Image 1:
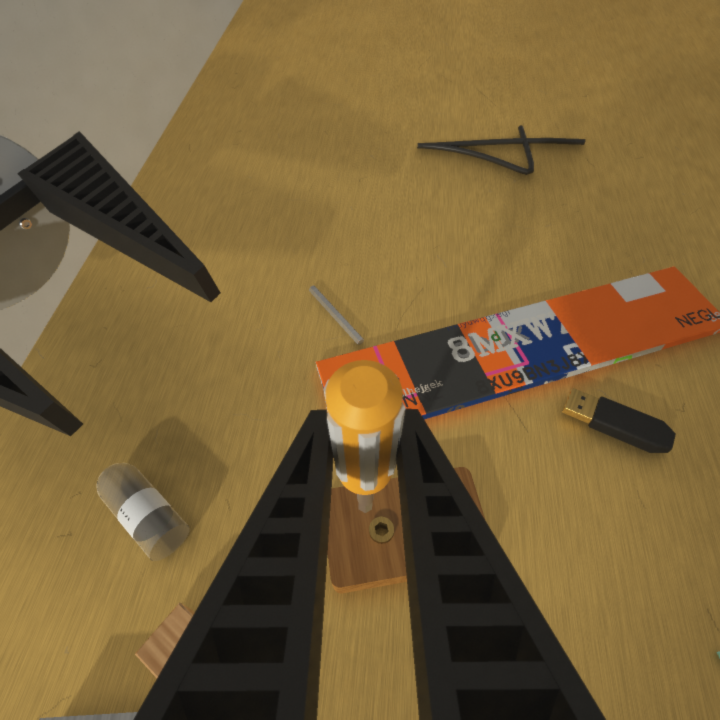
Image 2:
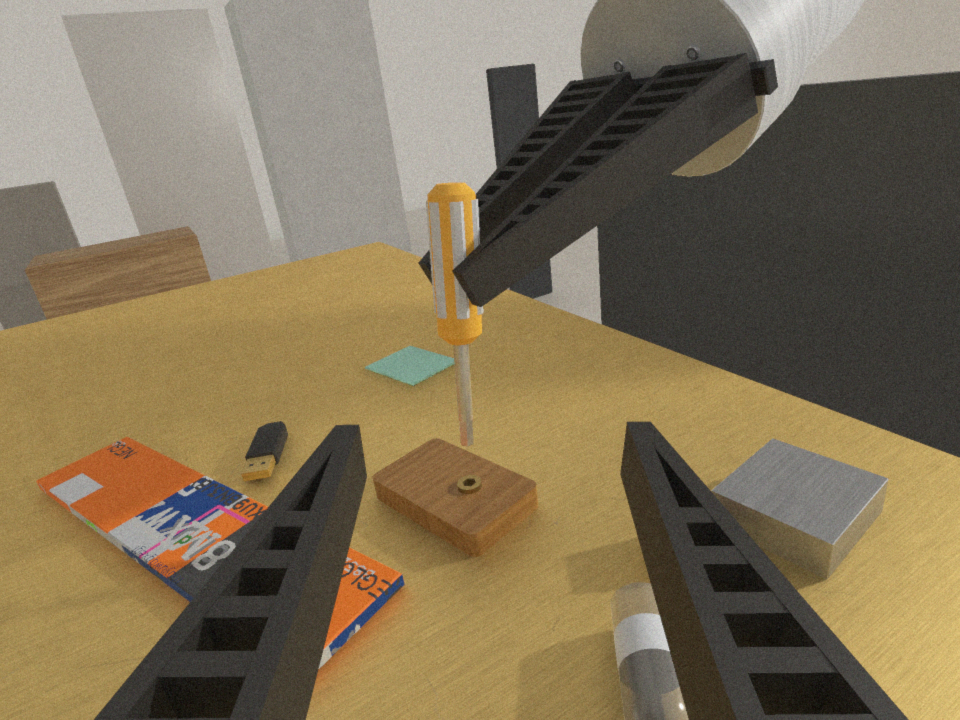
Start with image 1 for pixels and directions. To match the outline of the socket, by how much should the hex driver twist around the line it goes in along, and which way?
Anticlockwise, 9°.

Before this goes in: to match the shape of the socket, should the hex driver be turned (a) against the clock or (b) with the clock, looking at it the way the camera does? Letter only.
a

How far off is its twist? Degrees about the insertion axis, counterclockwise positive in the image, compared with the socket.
-9

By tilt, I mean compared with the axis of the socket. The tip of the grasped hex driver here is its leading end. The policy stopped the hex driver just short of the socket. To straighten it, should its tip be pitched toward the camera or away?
Its tip should be pitched toward the camera.

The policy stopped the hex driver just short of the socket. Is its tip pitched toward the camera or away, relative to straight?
Its tip is pitched away from the camera.

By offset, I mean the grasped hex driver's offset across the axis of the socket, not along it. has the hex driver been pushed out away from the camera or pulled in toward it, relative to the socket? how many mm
pushed out away from the camera, 1.6 mm

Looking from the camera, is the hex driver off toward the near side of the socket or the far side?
Far side

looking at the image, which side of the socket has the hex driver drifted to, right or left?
left

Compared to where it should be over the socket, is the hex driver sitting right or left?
left

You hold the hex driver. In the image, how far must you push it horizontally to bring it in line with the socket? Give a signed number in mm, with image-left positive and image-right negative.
-5.6 mm
